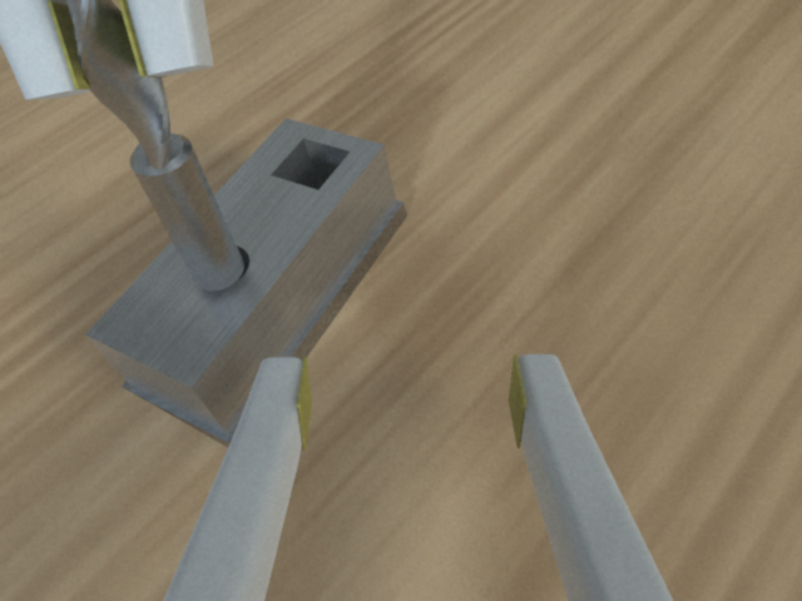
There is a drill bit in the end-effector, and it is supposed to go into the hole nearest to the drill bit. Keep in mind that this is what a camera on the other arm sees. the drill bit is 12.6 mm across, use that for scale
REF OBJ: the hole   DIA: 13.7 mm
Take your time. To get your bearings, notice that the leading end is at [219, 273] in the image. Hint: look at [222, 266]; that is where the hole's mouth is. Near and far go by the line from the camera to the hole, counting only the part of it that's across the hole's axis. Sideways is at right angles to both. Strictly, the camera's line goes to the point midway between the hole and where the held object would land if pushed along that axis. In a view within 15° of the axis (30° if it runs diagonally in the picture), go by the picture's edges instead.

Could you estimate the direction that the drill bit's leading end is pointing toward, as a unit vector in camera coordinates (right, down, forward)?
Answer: [0.10, 0.61, 0.79]

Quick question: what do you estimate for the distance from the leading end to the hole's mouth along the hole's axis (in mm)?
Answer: 1 mm

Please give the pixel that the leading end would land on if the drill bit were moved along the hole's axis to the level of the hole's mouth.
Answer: [220, 275]

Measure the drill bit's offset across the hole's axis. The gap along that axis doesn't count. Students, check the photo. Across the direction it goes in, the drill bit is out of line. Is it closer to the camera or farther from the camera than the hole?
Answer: Closer

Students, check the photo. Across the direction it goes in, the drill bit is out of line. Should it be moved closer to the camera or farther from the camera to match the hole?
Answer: Farther

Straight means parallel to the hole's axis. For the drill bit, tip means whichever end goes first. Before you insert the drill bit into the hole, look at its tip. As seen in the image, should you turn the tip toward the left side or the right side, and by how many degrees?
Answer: The right side, 2 degrees

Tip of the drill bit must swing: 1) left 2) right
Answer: 2

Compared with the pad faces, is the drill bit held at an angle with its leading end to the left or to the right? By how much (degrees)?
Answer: left, 2°

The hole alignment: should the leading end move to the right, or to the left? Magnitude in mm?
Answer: right, 1 mm

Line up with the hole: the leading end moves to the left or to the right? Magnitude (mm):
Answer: right, 1 mm

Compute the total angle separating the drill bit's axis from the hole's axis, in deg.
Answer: 2°
